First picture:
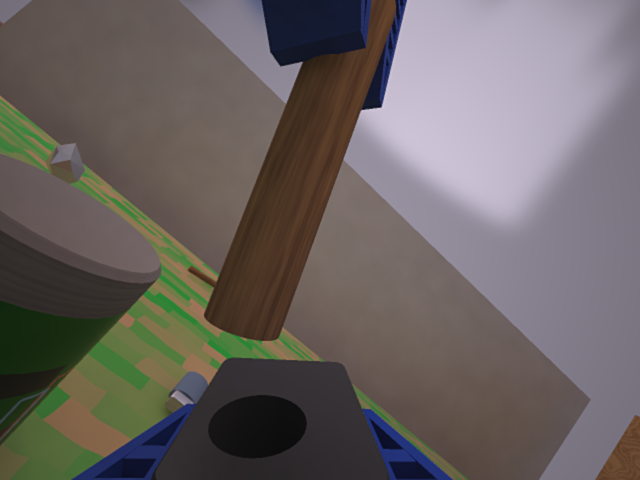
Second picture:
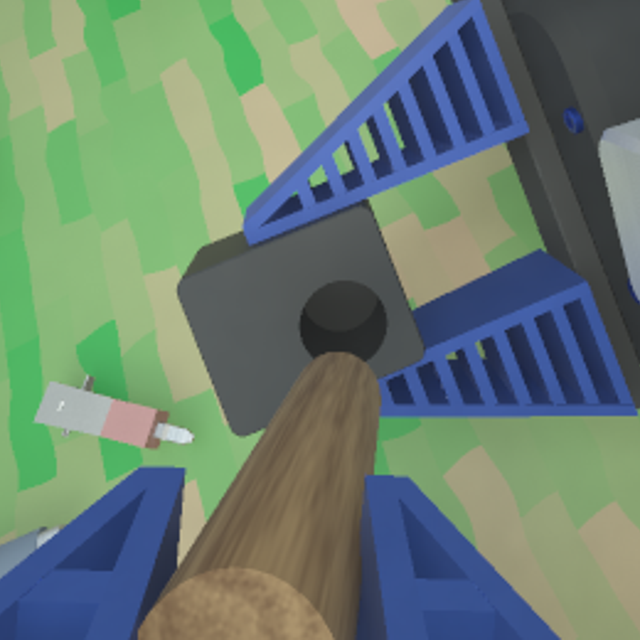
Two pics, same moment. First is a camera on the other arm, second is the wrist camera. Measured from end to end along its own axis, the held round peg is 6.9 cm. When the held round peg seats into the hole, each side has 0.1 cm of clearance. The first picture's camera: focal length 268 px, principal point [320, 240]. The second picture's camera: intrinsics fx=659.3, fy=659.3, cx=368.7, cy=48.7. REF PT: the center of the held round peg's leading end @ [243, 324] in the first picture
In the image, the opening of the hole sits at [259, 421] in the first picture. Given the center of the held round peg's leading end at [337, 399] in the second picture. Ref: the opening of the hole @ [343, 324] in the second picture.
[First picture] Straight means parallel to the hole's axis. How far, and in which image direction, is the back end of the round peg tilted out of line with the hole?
15° to the right
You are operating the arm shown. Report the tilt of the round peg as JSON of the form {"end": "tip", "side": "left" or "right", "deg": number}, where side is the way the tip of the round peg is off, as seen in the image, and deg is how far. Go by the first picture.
{"end": "tip", "side": "left", "deg": 15}
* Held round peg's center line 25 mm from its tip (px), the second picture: [318, 452]
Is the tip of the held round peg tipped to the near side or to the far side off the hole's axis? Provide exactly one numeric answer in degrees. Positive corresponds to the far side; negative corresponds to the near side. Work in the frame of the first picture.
0
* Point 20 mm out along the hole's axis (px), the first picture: [269, 305]
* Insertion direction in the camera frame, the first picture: [-0.08, 1.00, -0.04]
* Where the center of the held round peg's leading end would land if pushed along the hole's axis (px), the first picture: [235, 407]
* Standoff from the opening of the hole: 15.4 mm
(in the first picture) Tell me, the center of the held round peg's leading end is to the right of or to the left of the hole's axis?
Left
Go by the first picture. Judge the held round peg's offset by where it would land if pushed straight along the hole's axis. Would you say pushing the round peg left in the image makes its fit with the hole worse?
Yes
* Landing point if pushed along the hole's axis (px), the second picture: [334, 356]
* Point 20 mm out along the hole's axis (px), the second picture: [349, 376]
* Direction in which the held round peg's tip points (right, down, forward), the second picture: [0.05, 0.24, 0.97]
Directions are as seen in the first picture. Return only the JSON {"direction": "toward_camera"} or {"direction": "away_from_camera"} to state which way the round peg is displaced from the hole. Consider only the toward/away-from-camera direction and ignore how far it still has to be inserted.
{"direction": "away_from_camera"}
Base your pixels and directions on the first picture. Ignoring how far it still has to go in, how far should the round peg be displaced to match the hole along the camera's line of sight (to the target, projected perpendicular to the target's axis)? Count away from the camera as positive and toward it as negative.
-4.3 mm
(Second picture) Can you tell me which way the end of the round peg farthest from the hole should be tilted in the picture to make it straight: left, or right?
Right
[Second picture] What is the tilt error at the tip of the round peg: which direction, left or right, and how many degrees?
Right, 6°
